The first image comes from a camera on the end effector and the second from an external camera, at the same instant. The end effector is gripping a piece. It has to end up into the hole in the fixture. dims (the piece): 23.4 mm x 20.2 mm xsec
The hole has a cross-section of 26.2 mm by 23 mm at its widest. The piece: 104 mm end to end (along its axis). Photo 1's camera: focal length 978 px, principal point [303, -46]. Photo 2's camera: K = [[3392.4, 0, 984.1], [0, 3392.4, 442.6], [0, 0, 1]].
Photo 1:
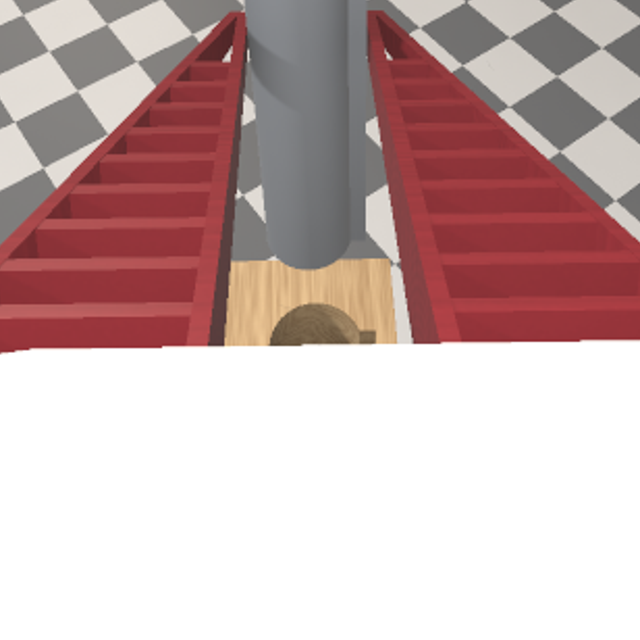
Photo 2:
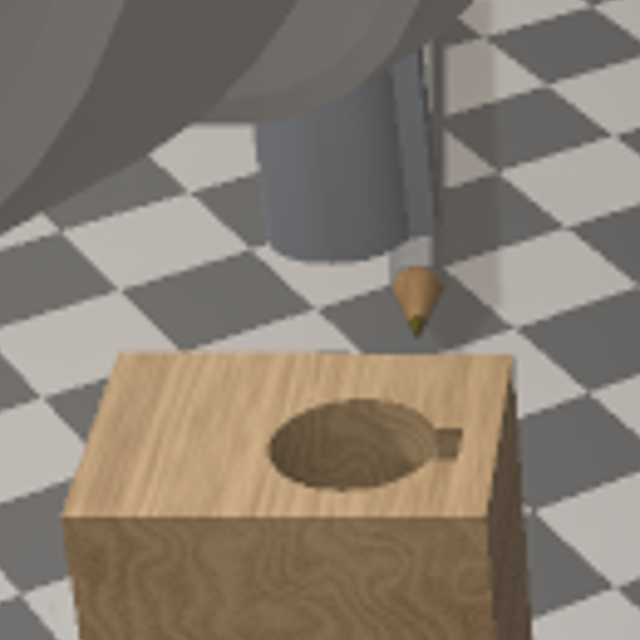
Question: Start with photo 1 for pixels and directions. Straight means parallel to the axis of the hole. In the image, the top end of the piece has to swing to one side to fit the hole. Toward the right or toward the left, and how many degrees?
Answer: Toward the right, 2°

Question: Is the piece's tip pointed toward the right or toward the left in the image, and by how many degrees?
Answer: Toward the right, 2°

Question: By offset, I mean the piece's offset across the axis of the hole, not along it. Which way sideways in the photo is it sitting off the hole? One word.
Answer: left

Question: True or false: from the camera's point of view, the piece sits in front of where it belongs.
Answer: False

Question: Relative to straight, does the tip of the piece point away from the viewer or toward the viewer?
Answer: toward
